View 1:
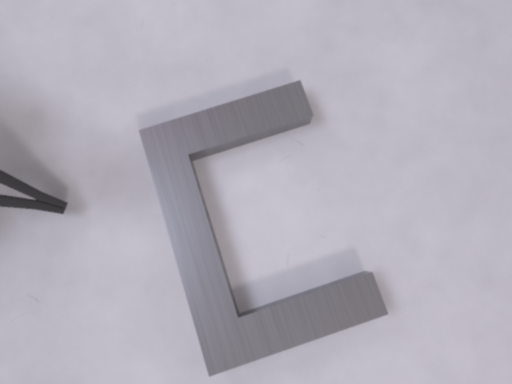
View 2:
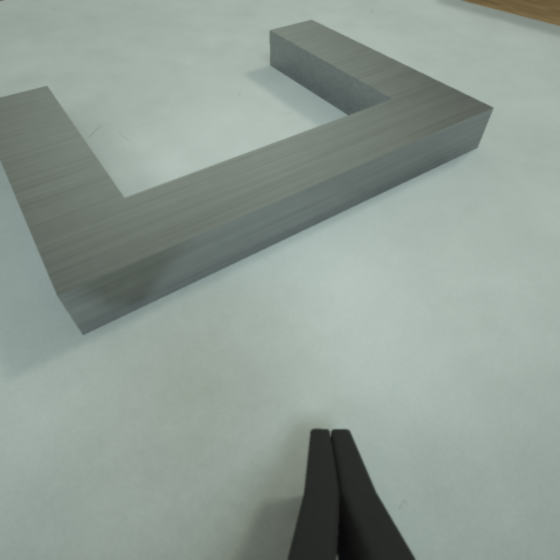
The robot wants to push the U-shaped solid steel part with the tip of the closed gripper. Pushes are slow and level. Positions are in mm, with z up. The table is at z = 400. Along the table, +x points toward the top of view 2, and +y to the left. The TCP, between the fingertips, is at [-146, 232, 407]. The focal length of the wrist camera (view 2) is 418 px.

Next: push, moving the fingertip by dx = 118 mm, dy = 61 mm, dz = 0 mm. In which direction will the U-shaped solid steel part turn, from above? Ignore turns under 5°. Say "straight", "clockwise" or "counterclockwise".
clockwise

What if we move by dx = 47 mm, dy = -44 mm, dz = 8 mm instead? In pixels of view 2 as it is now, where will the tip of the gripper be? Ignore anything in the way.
[482, 269]

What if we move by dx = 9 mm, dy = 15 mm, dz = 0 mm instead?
[261, 421]
